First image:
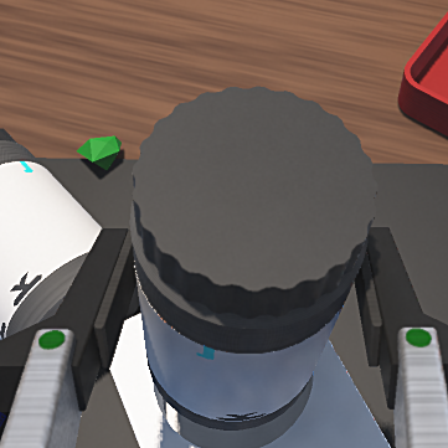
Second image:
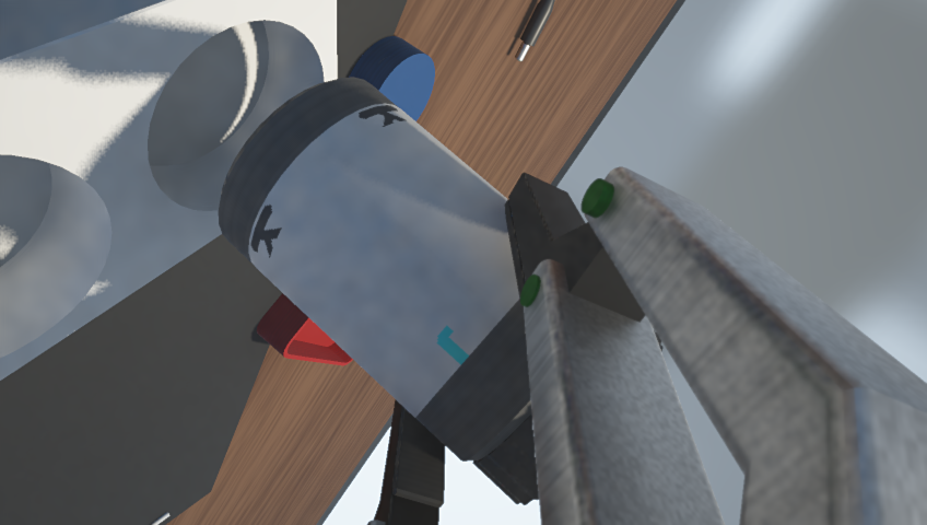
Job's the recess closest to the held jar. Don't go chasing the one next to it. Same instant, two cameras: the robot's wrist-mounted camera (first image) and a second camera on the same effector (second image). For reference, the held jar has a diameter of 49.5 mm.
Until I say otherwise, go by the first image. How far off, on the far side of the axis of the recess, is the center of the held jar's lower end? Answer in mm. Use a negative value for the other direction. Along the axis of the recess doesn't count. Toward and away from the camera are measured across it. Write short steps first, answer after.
The first image: leading end at [231, 345], recess at [233, 367]
The second image: leading end at [301, 162], recess at [247, 124]
Let g be the gap along the axis, d the offset away from the first image's camera, and s the offset to the right in the first image
s ≈ 0.7 mm
In the first image it looks 6.2 mm out along the axis: 0.29 g + 0.96 d - 0.01 s = 6.2
In the second image it looks 14.2 mm out along the axis: 0.78 g + 0.46 d + 0.43 s = 14.2
Solving: g = 17.0 mm, d = 1.3 mm
Answer: +1.3

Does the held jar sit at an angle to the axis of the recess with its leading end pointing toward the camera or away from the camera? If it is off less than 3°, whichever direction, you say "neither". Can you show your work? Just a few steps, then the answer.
If it were straight, the held jar would be seen about 19° from end-on
It's seen about 21° from end-on
Its tail end leans 21 - 19 = 2° away from the camera, so its leading end points toward the camera
Answer: neither
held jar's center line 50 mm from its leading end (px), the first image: [243, 267]
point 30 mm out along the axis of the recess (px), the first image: [227, 335]
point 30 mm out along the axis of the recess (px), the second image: [337, 192]
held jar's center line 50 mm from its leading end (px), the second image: [457, 301]
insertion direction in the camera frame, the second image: [-0.78, -0.59, 0.23]
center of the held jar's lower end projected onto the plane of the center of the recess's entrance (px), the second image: [251, 125]
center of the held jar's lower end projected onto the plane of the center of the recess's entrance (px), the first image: [234, 363]

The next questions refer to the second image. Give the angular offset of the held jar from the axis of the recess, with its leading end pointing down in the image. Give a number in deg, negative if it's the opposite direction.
-4

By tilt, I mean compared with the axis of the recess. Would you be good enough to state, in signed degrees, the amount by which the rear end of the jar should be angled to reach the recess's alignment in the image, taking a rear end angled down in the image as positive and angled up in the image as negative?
-4°
